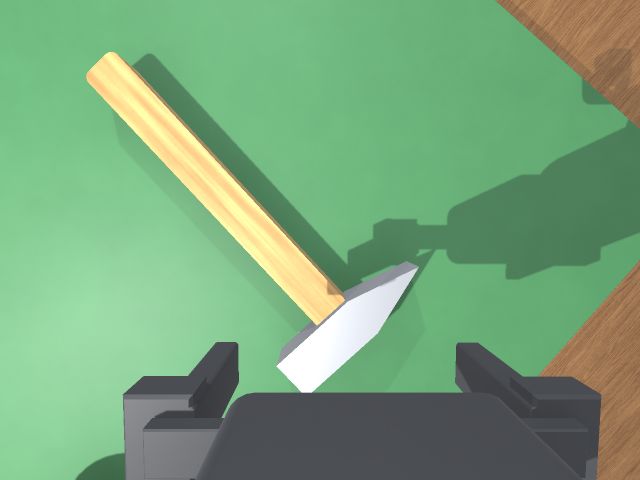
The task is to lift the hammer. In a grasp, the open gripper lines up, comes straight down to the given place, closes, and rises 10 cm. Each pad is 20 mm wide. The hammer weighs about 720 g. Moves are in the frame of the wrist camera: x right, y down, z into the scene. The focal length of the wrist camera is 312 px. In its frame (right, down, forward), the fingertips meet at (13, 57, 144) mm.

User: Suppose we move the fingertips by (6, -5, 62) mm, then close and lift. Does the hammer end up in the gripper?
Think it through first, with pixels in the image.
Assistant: Open fingertips: (271, 319) and (423, 319)
Their height above the table: 34 mm
Way in: clear.
Between the pads: nothing. They close 4 mm short of it.
Answer: No

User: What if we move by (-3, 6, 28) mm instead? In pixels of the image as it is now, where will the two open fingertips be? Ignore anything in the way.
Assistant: (246, 354) and (427, 354)

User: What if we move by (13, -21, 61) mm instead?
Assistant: (282, 294) and (434, 295)
